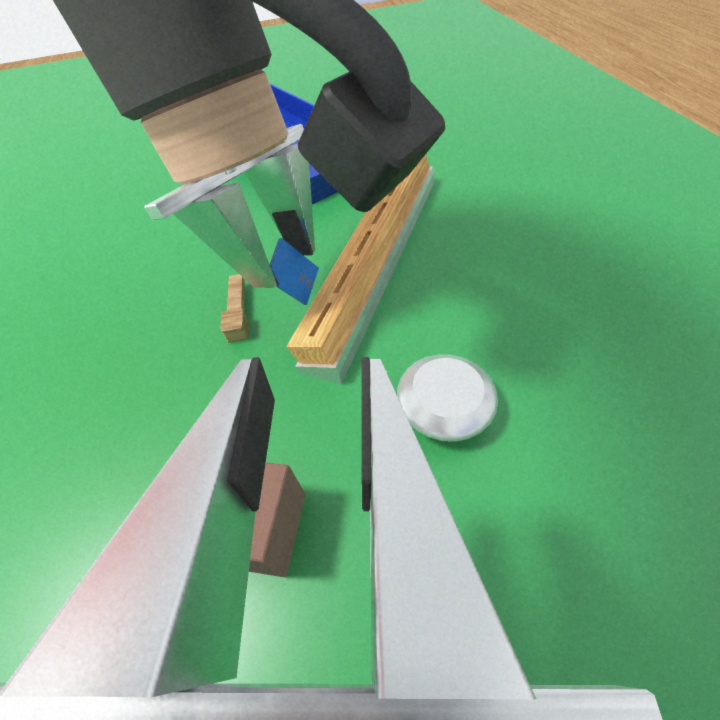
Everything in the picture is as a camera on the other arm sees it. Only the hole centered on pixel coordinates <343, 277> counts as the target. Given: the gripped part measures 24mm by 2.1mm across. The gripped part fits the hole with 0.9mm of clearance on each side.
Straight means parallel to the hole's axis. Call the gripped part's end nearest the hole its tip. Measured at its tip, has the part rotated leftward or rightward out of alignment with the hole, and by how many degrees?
Rightward, 17.3°

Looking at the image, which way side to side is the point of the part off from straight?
Right

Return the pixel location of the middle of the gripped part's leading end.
(311, 286)

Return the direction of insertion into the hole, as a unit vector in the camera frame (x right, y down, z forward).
[0.38, 0.64, 0.67]

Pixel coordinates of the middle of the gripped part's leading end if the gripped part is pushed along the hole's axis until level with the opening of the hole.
(315, 292)

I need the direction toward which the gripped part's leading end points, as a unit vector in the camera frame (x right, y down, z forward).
[0.55, 0.32, 0.77]

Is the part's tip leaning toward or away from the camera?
It's leaning away from the camera.

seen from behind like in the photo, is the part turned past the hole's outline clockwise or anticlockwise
clockwise

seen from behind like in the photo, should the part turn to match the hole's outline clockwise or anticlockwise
anticlockwise
